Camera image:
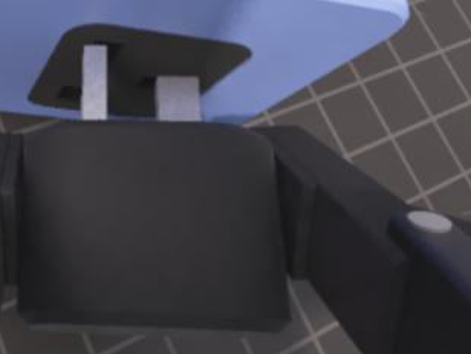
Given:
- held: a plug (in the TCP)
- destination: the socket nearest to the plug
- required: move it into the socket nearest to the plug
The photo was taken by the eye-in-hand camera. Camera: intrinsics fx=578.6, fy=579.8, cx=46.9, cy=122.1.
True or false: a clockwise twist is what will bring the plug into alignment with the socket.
True
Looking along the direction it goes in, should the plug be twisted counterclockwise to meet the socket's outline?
No.
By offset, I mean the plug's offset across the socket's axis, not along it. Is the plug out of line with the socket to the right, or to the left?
right
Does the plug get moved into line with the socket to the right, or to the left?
left
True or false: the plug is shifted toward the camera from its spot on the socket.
True
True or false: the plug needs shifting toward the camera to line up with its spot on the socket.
False
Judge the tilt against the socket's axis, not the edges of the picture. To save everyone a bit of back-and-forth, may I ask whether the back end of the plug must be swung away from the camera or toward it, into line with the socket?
Away
